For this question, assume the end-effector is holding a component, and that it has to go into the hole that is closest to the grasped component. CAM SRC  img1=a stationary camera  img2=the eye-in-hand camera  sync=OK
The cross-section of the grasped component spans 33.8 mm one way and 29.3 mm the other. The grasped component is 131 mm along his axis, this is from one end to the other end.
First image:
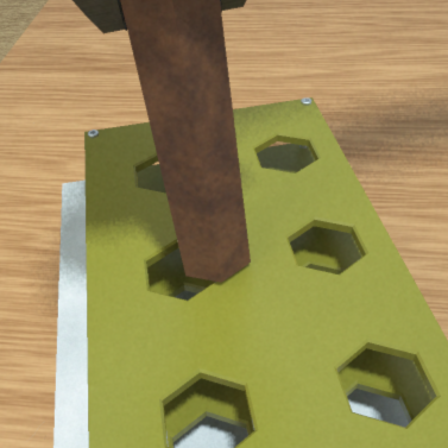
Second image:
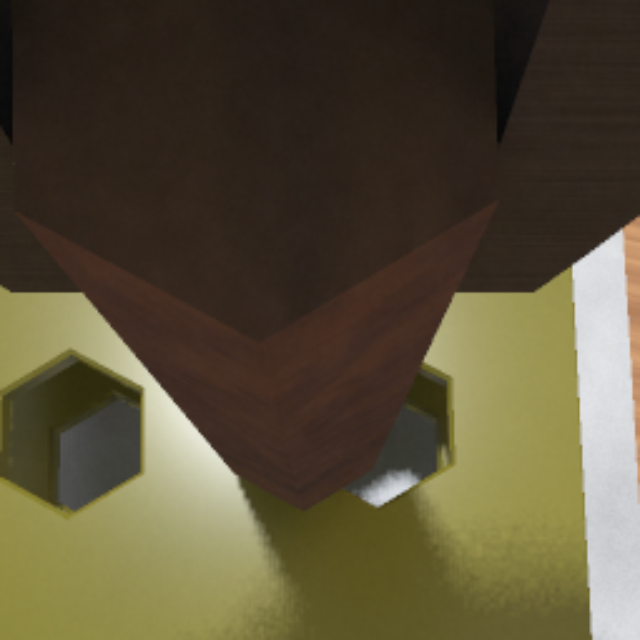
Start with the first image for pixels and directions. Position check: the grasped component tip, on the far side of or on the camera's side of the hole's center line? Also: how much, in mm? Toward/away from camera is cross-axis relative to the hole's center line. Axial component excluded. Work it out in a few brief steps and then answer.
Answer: The first image: lower end at (215, 256), hole at (181, 268)
The second image: lower end at (301, 432), hole at (375, 423)
Let g be the gap along the axis, d the offset away from the first image's camera, and s the offset to the right in the first image
s ≈ 15.5 mm
In the first image it looks 3.0 mm out along the axis: 0.67 g + 0.74 d - 0.03 s = 3.0
In the second image it looks -2.1 mm out along the axis: 0.25 g - 0.97 d + 0.02 s = -2.1
Solving: g = 1.9 mm, d = 3.0 mm
So: far side, 3.0 mm
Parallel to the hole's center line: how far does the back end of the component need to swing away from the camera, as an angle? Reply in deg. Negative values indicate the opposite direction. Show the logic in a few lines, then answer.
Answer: If it were straight, the component would be seen about 43° from end-on
It's seen about 47° from end-on
Its back end leans 47 - 43 = 4° away from the camera, so its lower end points towards the camera
So: -4
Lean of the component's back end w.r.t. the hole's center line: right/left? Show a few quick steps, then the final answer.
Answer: Lower end at (215, 256)
50 mm back along its center line: (198, 163)
If it were straight, that would be at (207, 167)
The difference has a component of 7.9 px left
At about 2.58 px/mm, that's 7.9 / 2.58 = 3.1 mm
Its back end leans asin(3.1 / 50) = 4° that way, so its lower end points right
So: left
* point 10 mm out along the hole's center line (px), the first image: (179, 253)
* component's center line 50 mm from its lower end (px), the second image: (294, 378)
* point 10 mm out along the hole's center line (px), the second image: (375, 411)
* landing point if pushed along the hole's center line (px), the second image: (302, 434)
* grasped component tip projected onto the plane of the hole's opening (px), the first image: (215, 259)
